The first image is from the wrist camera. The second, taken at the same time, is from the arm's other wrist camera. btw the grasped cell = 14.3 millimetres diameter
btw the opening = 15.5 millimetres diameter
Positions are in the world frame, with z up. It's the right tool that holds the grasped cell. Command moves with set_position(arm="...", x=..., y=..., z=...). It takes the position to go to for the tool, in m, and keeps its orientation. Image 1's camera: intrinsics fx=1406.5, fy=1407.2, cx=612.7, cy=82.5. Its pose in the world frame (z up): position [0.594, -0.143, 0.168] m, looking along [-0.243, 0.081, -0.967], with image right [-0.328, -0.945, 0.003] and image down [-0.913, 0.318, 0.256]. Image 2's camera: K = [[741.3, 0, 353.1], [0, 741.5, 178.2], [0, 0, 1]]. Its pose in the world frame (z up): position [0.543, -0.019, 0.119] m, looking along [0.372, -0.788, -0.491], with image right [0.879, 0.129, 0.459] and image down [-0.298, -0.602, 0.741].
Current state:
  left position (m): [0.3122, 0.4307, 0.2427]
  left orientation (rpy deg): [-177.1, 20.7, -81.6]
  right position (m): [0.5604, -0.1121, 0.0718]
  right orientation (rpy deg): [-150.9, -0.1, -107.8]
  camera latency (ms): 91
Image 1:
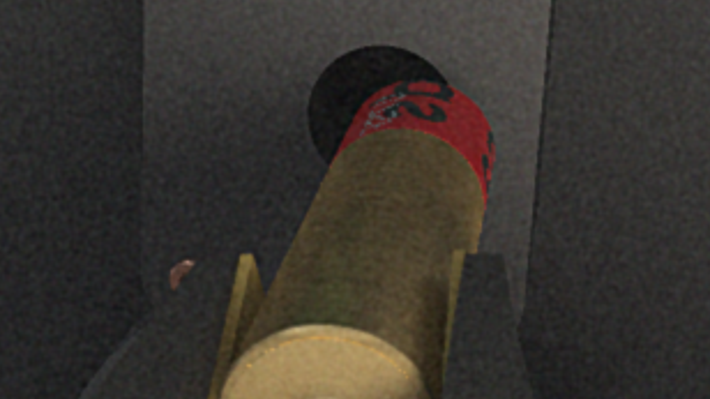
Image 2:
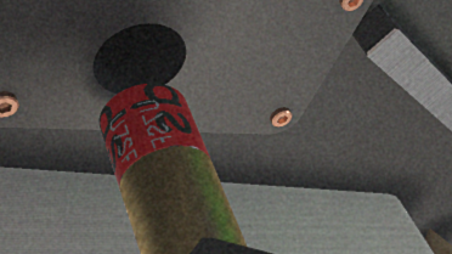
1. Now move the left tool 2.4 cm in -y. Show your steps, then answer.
Now at [0.3122, 0.4307, 0.2427]
Move by [0.0000, -0.0240, 0.0000]
x: 0.3122 + 0.0000 = 0.3122
y: 0.4307 - 0.0240 = 0.4067
z: 0.2427 + 0.0000 = 0.2427
Answer: set_position(arm="left", x=0.3122, y=0.4067, z=0.2427)

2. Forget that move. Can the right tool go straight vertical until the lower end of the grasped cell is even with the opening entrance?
set_position(arm="right", x=0.5604, y=-0.1121, z=0.0643)

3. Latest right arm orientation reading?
[-150.9, -0.1, -107.8]
